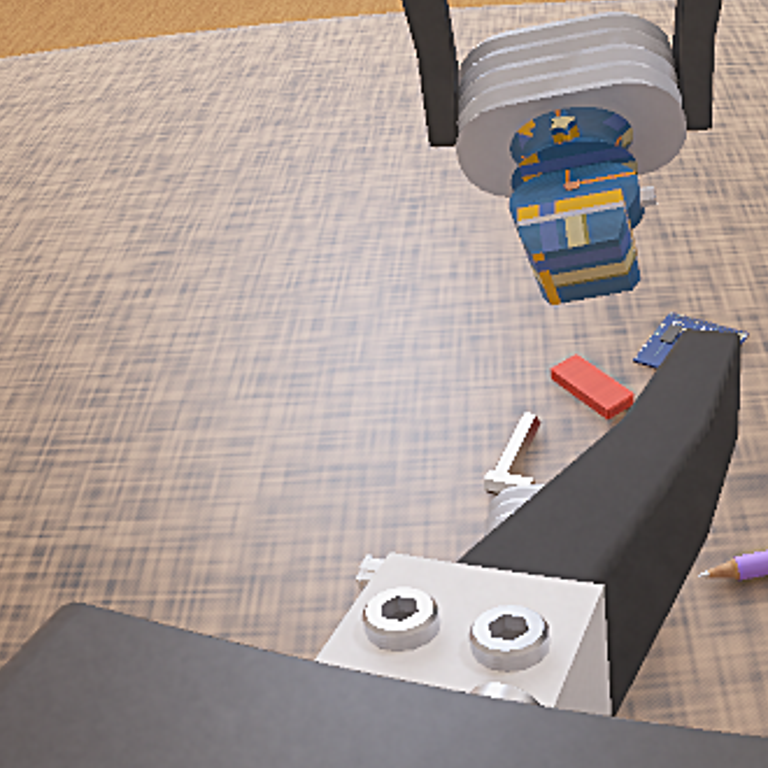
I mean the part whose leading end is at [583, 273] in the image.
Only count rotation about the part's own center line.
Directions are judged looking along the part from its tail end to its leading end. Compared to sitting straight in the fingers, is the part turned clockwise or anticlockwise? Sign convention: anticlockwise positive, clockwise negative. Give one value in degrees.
-10
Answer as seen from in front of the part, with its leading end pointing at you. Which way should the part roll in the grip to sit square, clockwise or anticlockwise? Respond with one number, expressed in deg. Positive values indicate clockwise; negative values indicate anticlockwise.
10
